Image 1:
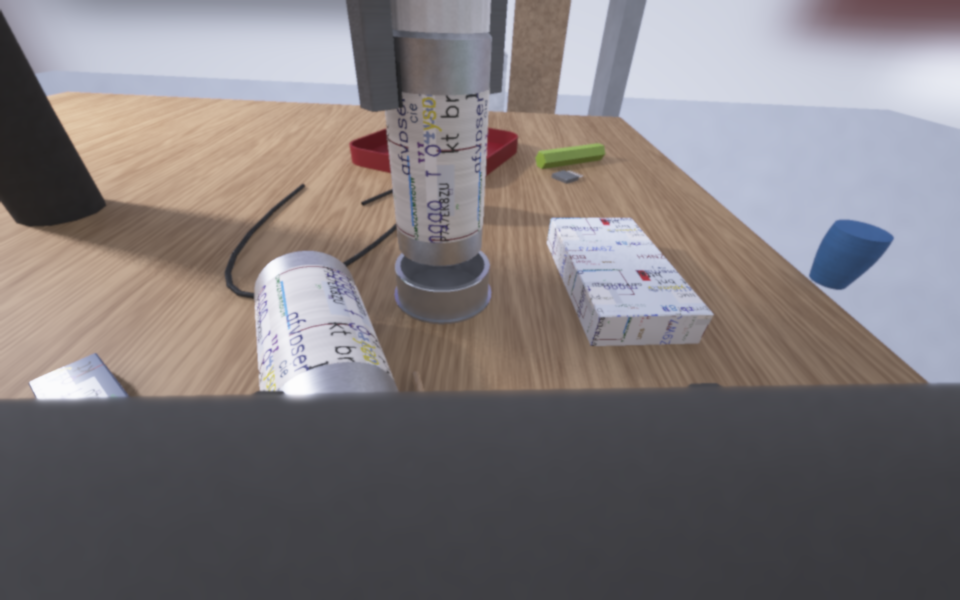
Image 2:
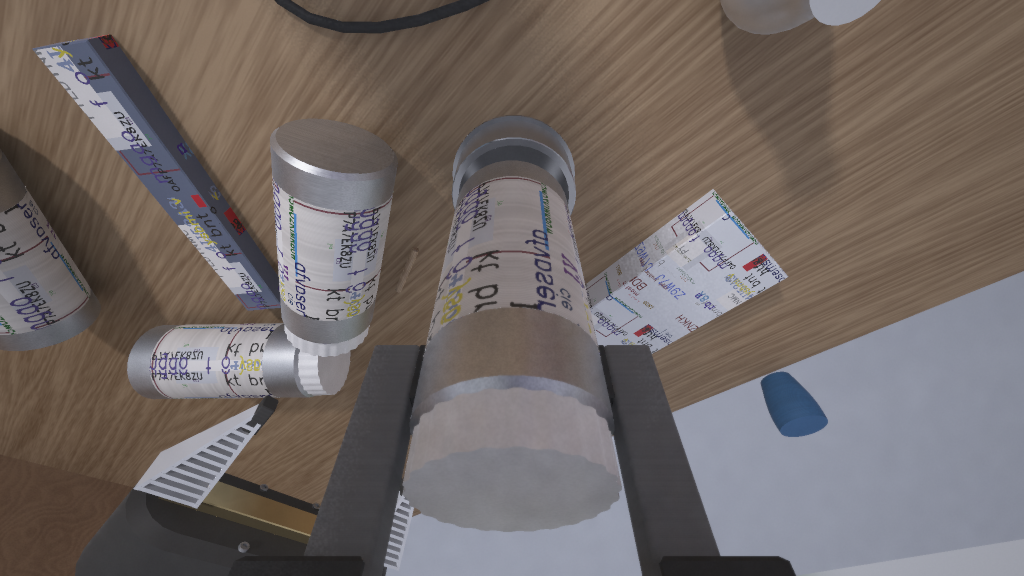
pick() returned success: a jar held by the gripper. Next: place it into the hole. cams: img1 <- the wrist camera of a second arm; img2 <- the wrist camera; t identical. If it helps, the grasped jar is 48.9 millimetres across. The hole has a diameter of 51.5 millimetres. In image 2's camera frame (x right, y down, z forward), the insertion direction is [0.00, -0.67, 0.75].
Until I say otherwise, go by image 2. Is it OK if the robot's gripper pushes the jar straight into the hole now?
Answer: Yes. It's lined up and straight, so guide it straight in.
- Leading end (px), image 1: [440, 246]
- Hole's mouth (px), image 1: [442, 263]
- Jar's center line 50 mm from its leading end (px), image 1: [438, 161]
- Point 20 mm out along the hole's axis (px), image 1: [442, 233]
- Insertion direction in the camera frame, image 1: [-0.04, 0.79, 0.61]
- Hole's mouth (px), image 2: [513, 199]
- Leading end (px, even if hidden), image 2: [512, 211]
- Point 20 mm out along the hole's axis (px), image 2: [514, 222]
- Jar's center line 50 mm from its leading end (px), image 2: [512, 286]
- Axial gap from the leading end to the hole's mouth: 1.19 cm
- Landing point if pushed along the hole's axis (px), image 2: [512, 198]
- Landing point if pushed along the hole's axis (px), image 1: [440, 263]
